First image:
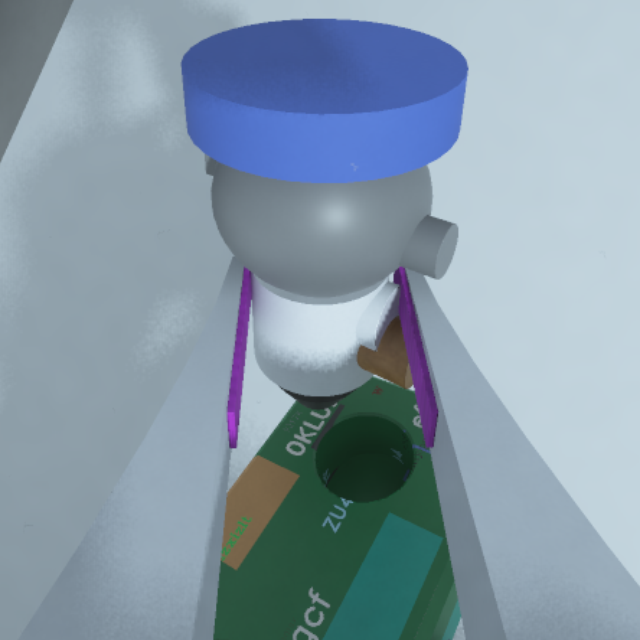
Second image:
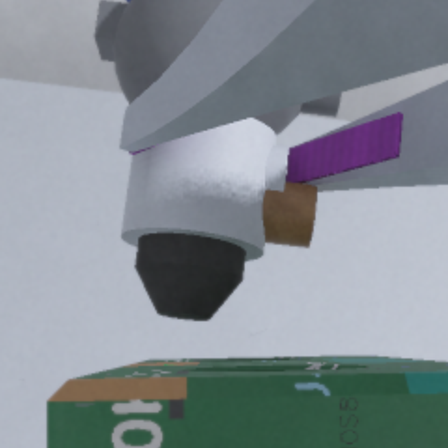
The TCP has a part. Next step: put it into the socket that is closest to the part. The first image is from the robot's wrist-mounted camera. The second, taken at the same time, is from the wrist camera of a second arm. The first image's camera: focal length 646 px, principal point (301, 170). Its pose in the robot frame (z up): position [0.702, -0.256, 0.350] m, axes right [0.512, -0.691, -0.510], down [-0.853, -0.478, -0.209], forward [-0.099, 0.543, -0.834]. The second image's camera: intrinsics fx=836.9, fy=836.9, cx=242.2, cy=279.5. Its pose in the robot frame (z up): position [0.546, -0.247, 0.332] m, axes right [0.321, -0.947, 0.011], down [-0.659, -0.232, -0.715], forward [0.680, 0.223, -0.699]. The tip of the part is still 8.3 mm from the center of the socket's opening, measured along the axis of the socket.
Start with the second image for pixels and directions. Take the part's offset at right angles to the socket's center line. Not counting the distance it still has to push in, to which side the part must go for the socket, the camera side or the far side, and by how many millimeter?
To the camera side, 5 mm.
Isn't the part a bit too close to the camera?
No
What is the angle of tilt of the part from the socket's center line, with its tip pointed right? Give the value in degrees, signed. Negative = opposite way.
-7.7
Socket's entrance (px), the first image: (363, 454)
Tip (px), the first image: (317, 391)
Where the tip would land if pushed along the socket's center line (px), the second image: (184, 360)
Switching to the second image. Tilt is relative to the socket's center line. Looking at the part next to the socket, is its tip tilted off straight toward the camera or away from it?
Its tip is tilted off toward the camera.
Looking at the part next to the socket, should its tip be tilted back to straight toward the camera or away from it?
Its tip should be tilted back away from the camera.
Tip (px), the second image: (183, 316)
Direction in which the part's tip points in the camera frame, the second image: [-0.11, 0.98, -0.17]
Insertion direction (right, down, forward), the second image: [0.02, 1.00, -0.07]
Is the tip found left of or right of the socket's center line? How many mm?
13 mm left
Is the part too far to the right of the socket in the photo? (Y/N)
N
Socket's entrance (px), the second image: (255, 359)
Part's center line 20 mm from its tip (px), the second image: (196, 215)
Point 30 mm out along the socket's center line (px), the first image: (345, 353)
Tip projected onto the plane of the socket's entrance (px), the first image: (322, 416)
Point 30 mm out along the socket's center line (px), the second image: (251, 198)
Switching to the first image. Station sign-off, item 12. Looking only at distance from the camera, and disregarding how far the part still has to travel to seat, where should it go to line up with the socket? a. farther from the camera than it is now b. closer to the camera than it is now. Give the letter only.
b
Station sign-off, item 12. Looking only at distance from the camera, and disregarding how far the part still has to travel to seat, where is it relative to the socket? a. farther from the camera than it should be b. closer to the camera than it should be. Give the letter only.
a
